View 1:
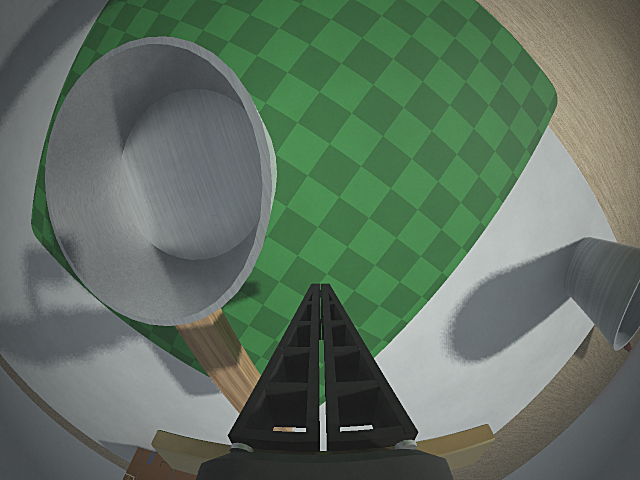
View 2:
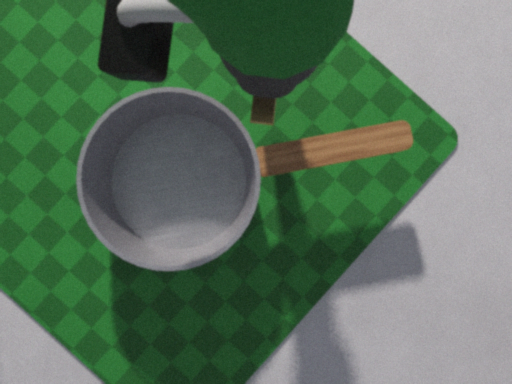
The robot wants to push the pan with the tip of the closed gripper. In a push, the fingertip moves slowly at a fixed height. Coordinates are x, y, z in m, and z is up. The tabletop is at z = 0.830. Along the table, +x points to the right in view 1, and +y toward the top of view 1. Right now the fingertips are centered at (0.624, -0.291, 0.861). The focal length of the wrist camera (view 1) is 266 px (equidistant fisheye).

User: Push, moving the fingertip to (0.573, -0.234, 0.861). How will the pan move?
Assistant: It slides, and turns counterclockwise by about 20° (seen from above).
